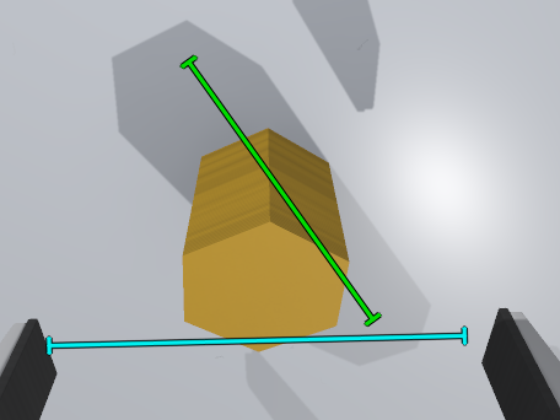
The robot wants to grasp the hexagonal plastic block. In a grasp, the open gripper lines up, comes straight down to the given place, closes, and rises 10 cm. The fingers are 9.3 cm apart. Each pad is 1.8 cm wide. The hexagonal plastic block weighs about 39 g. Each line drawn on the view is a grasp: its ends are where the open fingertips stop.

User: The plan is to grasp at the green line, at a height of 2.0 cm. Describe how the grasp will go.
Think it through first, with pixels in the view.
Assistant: Open fingertips: (188, 61) and (372, 319)
Way in: clear.
The fingers overlap it by 1.8 cm from their tips.
Width at the pads: 3.5 cm
Once gripped, the pads press on it head-on.
Weight: about 39 g
Center of mass: (263, 234), 1.2 cm horizontally from the middle of where it's gripped
The pads can hold that.
Answer: It's held firmly, and lifts cleanly.
